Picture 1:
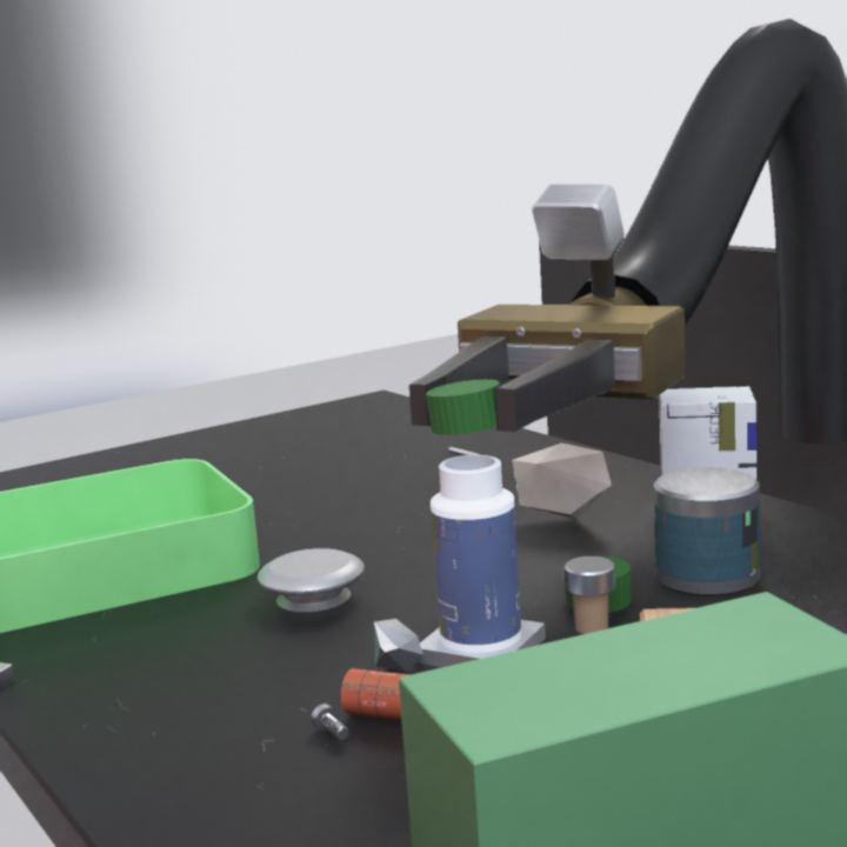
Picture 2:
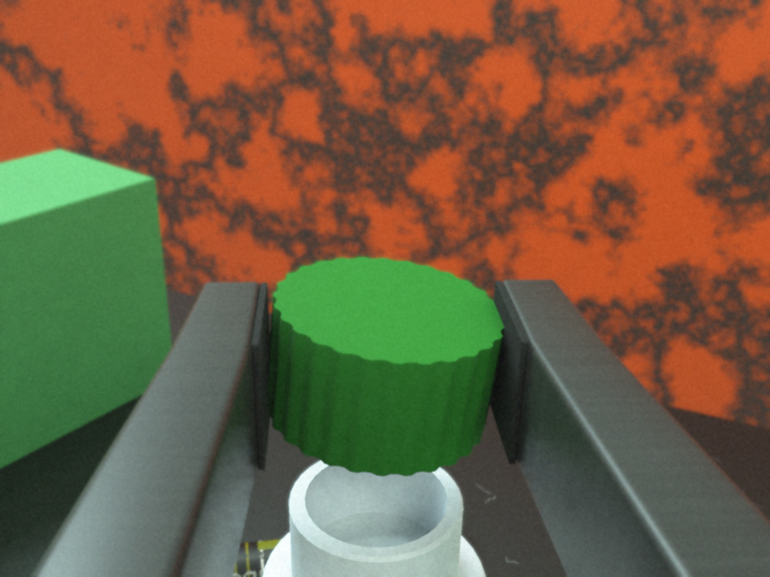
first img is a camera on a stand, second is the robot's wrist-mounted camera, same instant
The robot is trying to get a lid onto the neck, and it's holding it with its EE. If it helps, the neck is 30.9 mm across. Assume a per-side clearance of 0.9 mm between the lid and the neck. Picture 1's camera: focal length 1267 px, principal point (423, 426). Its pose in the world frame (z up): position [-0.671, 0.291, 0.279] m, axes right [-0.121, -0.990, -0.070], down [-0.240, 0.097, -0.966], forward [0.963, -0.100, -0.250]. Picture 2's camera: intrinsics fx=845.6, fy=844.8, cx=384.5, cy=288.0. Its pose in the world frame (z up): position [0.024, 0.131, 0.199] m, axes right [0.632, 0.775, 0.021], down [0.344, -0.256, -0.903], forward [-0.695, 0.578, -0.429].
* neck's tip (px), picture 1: (469, 463)
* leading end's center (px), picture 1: (468, 425)
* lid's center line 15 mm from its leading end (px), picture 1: (463, 396)
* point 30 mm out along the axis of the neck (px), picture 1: (466, 404)
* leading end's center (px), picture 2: (375, 407)
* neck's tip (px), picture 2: (376, 497)
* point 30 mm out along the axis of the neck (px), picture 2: (379, 350)
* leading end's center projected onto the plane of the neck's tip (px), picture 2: (373, 498)
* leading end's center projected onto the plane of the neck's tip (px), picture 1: (470, 463)

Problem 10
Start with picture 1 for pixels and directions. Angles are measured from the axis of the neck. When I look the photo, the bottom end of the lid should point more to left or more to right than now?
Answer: left

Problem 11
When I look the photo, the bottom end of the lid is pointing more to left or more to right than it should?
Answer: right

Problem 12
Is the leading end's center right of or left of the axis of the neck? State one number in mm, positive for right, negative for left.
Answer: +0.5

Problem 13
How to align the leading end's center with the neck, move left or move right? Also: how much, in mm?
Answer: left, 0.5 mm

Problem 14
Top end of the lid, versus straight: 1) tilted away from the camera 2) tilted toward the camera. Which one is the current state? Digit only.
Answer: 1

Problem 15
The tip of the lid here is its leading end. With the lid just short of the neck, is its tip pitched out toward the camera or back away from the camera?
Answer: Out toward the camera

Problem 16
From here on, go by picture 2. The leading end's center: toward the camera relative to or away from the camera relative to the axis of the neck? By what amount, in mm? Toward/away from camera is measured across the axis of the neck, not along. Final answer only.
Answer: toward, 0.3 mm
